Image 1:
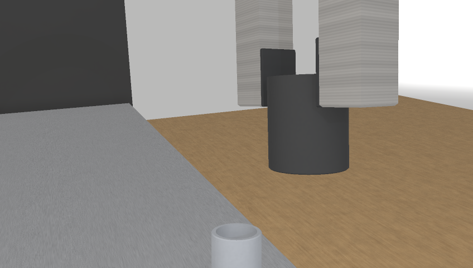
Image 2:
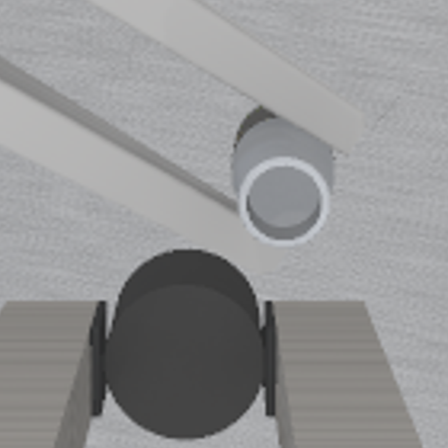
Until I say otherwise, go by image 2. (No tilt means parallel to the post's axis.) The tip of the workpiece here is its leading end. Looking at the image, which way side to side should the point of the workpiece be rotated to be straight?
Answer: Right
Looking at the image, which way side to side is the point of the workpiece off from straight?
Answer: Left
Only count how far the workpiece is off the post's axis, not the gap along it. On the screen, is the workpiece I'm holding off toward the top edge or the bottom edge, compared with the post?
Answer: bottom
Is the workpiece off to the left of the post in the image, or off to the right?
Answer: It's off to the left.
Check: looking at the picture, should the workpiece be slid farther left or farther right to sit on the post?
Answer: Farther right
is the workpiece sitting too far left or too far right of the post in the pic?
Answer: too far left
